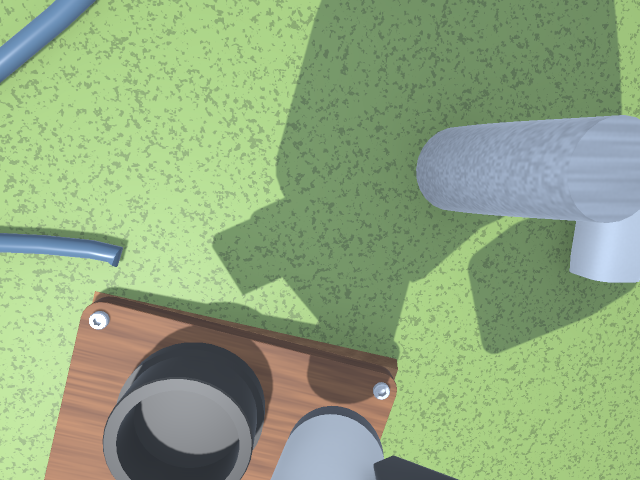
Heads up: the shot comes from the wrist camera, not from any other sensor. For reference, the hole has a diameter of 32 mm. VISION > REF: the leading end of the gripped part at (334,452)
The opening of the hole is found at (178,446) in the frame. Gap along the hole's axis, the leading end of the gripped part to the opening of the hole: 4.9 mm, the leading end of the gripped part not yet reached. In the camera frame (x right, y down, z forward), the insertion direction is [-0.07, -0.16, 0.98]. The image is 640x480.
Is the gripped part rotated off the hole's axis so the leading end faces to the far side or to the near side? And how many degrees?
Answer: 13° to the far side

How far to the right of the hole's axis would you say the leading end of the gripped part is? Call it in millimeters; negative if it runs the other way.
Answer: 40.7
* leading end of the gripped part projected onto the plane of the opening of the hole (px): (332,440)
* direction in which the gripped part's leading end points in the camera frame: [0.10, 0.09, 0.99]

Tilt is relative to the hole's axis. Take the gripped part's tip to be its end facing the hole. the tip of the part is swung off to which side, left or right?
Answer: right
